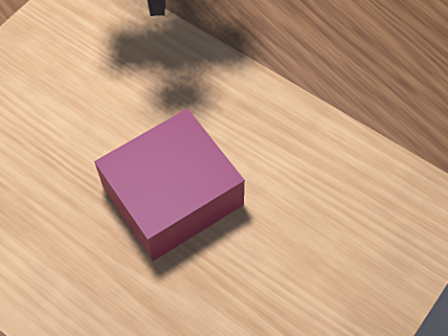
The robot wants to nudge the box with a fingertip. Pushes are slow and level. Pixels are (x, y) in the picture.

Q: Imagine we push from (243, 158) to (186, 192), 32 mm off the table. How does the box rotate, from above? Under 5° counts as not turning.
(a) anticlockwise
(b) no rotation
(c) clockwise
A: c
